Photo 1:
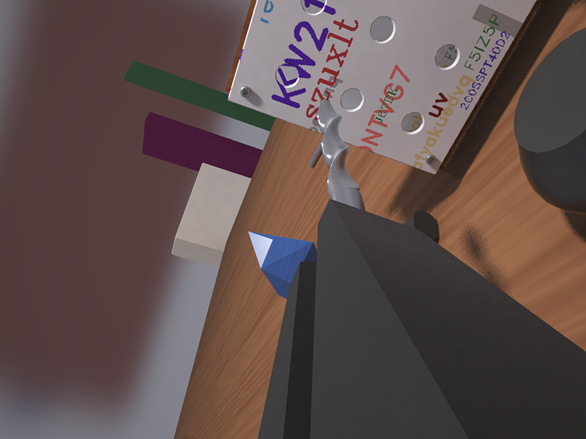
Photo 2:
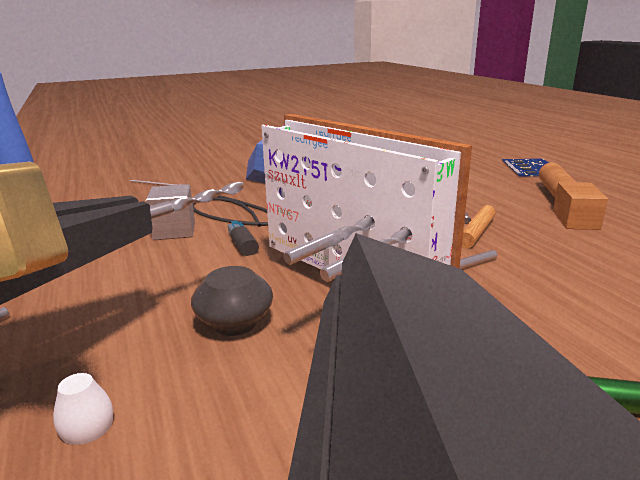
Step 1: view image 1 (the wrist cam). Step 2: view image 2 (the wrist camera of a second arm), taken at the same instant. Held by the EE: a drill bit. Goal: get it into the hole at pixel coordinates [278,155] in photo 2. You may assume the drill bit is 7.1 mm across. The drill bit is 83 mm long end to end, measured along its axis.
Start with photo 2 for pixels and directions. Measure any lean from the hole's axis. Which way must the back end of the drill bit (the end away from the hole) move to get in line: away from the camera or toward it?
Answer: Toward it
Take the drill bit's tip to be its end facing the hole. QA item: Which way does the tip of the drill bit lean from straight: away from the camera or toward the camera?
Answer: The tip leans 9° toward the camera.
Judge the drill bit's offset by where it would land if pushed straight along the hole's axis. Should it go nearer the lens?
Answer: Yes
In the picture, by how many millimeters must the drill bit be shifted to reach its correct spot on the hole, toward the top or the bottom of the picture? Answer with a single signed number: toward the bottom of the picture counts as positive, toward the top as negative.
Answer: -11.9 mm
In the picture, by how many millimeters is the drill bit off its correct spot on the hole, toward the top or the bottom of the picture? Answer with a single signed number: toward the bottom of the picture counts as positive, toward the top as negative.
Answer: +11.9 mm
